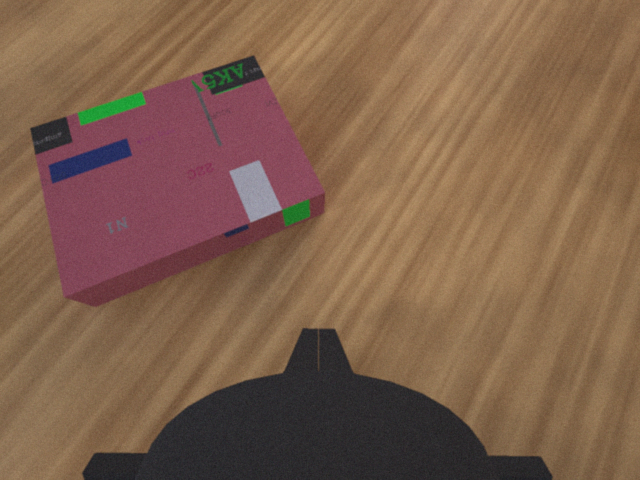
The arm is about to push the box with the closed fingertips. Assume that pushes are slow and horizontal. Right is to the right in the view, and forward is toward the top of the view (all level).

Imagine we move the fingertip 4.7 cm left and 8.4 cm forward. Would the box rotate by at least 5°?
Yes

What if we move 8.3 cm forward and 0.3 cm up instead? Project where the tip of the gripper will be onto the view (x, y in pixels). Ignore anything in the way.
[319, 157]

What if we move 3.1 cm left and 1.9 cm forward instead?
[246, 286]
